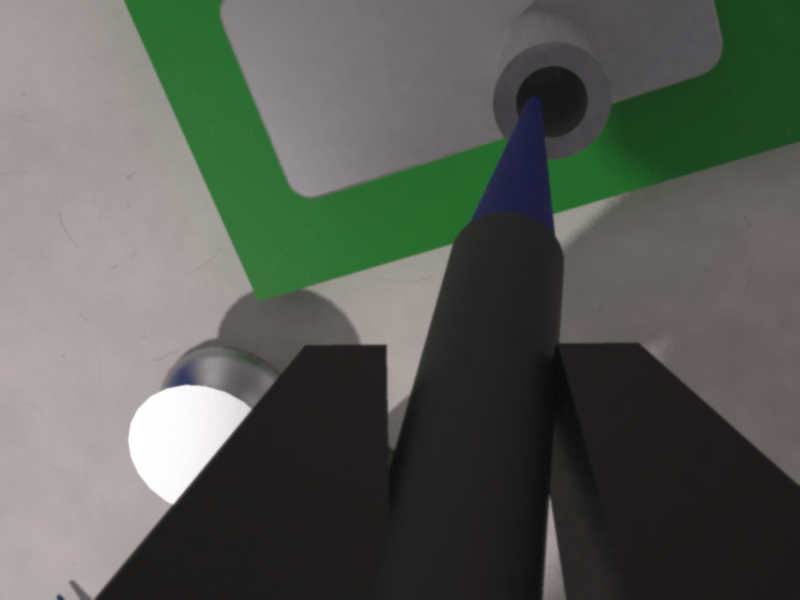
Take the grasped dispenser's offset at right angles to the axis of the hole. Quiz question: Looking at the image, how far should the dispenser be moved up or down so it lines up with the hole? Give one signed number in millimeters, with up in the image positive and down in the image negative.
-1 mm
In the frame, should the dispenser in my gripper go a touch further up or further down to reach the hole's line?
down
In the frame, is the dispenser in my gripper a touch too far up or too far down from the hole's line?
up
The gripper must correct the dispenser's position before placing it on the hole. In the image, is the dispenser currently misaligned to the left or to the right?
To the left
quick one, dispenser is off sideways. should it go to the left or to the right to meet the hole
to the right
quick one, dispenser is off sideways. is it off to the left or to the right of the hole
to the left
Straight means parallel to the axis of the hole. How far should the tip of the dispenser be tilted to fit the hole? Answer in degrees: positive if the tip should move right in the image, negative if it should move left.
-3.7°
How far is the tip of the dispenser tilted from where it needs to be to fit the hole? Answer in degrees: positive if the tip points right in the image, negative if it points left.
+3.7°
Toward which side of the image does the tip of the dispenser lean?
Right
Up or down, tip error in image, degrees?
Up 9.1°
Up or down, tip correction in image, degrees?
Down 9.1°
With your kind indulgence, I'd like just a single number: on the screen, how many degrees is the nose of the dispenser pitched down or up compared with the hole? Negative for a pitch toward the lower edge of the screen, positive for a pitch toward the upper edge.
+9.1°
